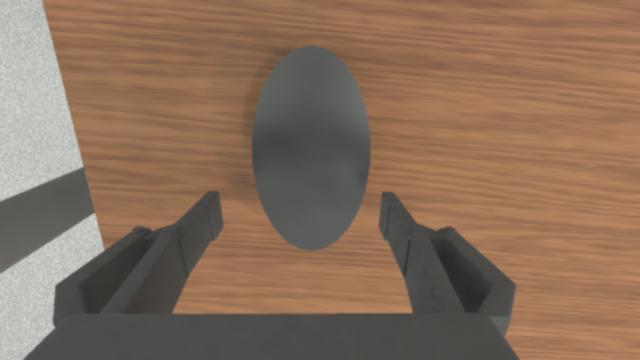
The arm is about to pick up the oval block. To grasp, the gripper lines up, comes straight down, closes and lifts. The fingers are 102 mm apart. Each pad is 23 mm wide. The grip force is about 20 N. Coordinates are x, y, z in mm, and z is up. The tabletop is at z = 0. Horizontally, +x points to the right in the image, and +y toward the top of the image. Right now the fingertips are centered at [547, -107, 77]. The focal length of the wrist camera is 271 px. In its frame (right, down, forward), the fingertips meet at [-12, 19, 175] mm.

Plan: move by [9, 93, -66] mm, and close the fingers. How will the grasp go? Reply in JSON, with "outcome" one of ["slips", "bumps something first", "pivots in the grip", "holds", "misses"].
{"outcome": "slips"}

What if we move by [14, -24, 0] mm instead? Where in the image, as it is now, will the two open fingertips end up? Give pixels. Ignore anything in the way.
[247, 240] and [397, 240]

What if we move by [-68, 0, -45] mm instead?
[154, 182] and [283, 183]

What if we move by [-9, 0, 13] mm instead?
[200, 220] and [370, 220]

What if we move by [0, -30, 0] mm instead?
[227, 247] and [376, 247]
